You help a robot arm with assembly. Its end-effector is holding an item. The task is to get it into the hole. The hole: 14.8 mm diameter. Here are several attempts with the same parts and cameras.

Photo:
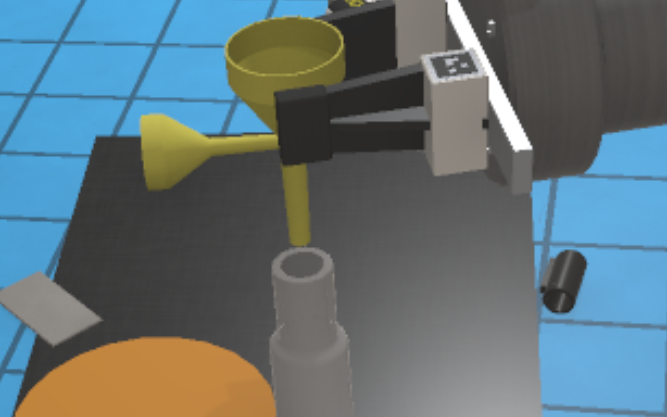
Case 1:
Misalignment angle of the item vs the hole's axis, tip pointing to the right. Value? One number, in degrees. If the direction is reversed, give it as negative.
0.0
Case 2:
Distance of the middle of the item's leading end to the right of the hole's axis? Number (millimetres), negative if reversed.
0.0
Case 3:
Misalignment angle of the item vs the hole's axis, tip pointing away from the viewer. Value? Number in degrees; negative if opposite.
0.0
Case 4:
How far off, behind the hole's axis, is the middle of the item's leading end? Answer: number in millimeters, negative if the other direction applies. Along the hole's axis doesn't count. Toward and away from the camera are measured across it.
0.0

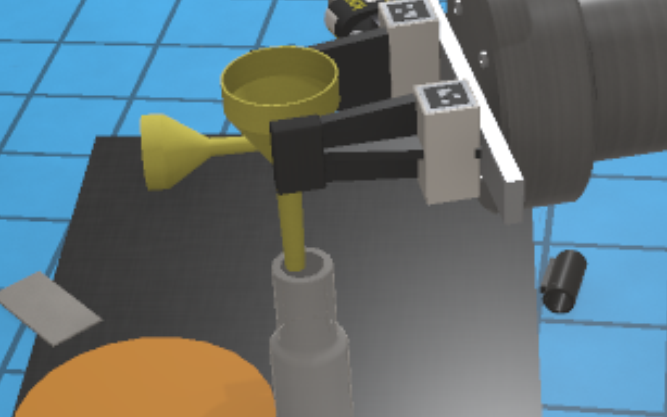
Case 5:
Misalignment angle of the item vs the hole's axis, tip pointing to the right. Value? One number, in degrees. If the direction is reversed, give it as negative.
0.0
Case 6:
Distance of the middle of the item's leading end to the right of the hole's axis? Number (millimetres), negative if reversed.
-2.3
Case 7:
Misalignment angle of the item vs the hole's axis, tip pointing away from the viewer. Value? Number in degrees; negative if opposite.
-0.2
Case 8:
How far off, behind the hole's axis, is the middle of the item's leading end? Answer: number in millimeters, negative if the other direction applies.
-0.6

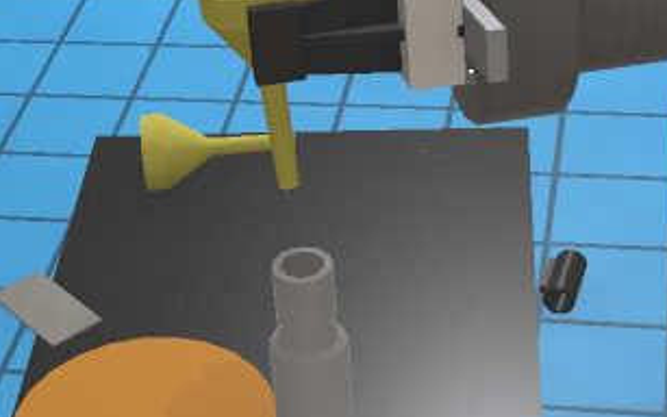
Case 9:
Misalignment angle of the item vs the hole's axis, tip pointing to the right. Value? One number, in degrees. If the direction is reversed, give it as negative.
+3.9
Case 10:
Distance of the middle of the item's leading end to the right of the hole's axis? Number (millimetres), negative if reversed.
-2.1
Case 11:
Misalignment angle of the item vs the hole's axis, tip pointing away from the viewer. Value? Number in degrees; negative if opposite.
-4.9
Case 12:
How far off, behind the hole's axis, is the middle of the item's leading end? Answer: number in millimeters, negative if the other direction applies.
+5.1

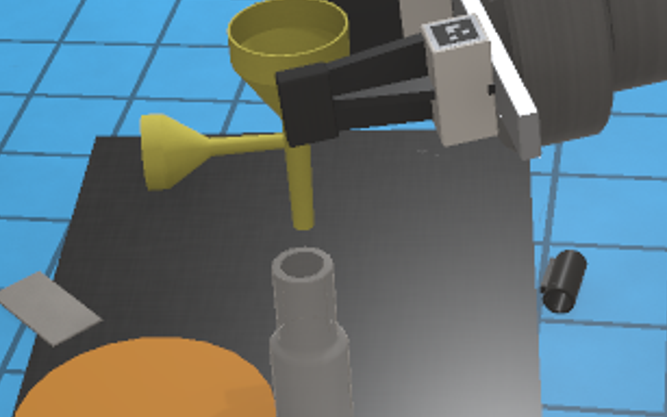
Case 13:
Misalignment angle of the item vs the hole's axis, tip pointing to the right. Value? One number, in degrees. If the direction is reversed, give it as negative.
0.0
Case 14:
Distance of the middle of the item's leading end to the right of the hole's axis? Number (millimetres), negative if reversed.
+1.6
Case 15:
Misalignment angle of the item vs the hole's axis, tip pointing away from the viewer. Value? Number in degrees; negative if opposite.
0.0
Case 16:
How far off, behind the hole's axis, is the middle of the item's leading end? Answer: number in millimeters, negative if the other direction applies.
-3.3

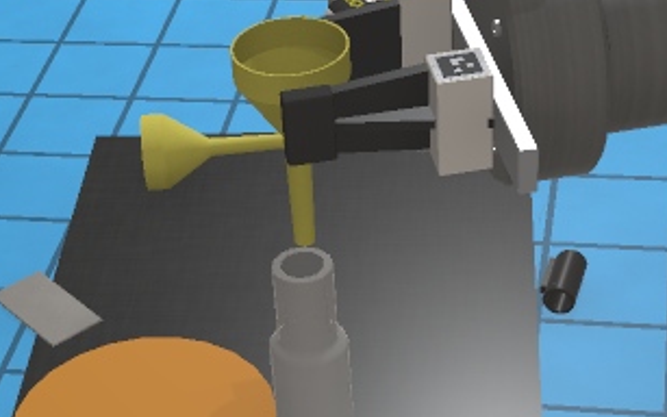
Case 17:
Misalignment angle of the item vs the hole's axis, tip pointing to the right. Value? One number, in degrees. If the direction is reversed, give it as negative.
-0.1
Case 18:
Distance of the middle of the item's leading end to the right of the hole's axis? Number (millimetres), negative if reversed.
+1.5
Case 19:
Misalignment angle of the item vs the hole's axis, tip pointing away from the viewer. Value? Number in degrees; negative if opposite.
-0.1
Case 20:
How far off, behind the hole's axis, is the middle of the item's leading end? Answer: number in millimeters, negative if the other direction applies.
+0.2

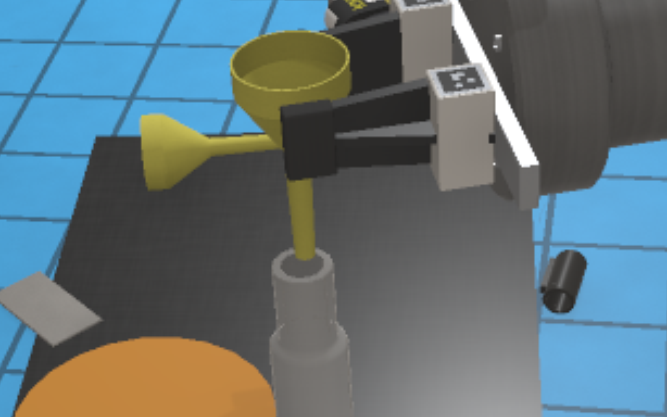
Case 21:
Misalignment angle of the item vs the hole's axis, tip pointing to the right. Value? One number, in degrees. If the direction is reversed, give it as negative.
0.0
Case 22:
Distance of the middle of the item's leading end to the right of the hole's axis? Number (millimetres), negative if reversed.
+1.3
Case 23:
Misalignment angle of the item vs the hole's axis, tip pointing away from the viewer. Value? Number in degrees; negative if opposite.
0.0
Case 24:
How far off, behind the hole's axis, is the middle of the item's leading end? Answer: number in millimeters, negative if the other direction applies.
-5.0

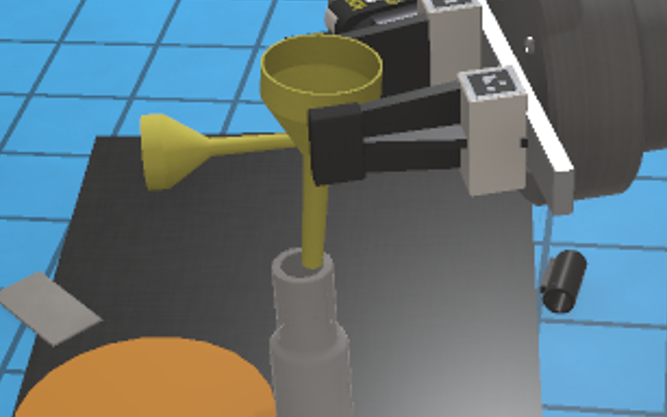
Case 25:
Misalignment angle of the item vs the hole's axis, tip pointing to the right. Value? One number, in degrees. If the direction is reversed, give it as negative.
-5.9
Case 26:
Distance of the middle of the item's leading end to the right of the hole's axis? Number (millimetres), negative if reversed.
+3.3
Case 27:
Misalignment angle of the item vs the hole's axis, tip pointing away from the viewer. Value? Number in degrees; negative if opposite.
-0.3
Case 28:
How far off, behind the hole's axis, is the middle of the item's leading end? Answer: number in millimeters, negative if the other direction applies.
-15.4

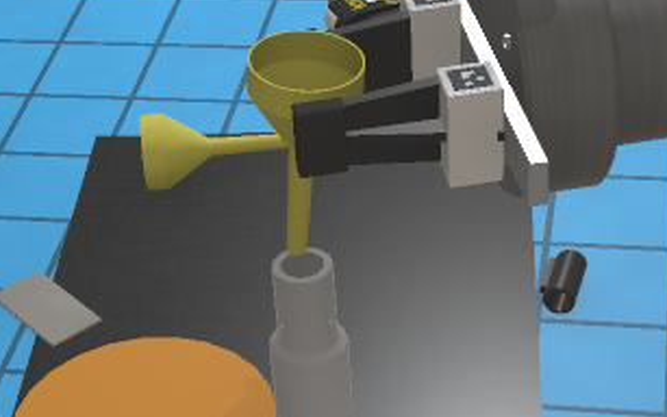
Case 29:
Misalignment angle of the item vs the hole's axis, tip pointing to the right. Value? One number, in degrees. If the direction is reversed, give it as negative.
-6.3
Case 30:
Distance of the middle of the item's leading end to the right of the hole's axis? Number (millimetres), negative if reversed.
-1.4
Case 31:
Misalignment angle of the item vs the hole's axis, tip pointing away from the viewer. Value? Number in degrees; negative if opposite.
+1.8
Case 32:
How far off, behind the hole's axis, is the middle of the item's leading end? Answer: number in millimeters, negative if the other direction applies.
+3.5
